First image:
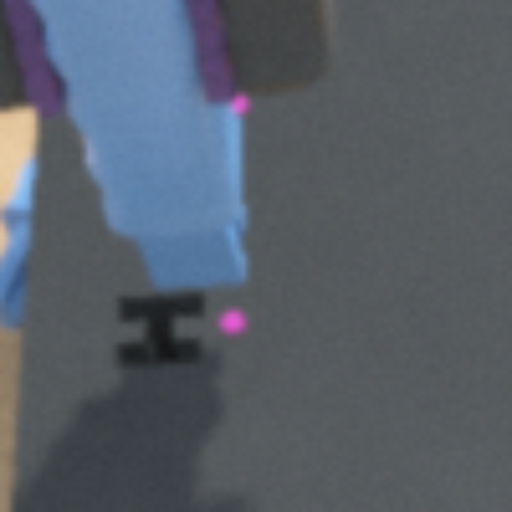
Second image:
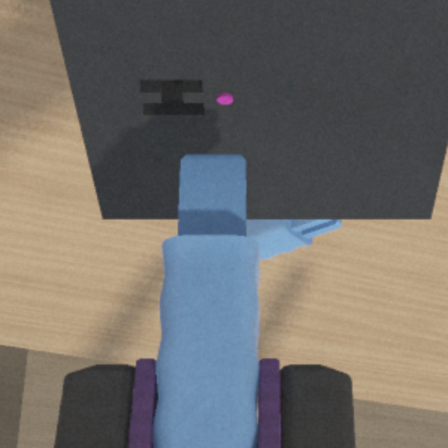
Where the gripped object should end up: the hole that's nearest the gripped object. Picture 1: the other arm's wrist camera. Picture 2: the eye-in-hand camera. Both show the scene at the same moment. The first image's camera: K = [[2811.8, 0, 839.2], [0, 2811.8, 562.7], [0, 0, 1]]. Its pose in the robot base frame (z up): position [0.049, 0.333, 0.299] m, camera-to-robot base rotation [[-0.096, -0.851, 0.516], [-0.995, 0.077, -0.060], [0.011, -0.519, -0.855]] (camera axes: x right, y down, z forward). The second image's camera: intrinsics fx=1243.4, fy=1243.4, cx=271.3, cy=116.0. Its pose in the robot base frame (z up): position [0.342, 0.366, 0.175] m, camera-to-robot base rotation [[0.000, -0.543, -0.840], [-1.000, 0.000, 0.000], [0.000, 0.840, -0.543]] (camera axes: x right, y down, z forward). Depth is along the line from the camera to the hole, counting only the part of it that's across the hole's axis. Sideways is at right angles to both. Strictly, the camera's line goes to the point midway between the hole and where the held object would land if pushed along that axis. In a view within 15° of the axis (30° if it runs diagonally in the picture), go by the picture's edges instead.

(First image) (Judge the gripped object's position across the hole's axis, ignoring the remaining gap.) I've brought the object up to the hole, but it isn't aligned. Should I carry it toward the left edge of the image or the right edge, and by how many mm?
The left edge, 6 mm
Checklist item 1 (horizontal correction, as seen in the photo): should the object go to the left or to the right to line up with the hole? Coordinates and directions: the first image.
Left
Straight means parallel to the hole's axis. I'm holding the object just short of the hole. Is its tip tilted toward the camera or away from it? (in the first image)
Away from the camera.
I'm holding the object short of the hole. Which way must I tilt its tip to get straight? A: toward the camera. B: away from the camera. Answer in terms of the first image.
A
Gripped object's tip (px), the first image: [201, 255]
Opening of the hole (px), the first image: [159, 329]
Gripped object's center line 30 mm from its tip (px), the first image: [133, 37]
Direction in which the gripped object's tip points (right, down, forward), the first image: [-0.01, 0.49, 0.87]
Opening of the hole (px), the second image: [172, 97]
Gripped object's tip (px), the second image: [214, 168]
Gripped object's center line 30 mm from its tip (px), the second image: [208, 404]
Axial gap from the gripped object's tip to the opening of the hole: 11 mm
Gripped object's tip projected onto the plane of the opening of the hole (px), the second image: [216, 97]
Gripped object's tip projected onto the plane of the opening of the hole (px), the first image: [221, 324]
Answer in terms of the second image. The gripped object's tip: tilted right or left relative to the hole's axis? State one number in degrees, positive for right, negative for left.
0
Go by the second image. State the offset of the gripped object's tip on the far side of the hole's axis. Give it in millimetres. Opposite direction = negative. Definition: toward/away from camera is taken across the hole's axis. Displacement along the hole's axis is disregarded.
0
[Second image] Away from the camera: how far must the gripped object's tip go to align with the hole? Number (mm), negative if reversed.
0
